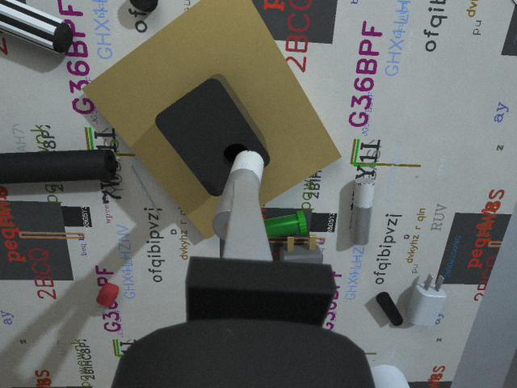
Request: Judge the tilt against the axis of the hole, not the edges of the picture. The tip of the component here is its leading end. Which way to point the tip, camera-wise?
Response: Away from the camera.

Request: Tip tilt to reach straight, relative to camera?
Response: 9° away from the camera.

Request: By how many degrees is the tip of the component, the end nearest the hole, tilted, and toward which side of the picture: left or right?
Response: 8° to the right

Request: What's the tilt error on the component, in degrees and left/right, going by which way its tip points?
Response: 8° right

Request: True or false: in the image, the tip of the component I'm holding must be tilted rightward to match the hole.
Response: False

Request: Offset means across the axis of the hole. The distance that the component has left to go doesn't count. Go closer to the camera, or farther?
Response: Farther.

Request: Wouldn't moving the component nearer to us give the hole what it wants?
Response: No

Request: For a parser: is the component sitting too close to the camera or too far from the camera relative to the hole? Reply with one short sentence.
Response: It is too close to the camera.

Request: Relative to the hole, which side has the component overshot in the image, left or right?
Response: Right

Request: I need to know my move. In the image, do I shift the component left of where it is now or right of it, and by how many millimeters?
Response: Left of it, 8.2 mm

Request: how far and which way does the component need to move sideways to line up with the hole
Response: 8.2 mm left
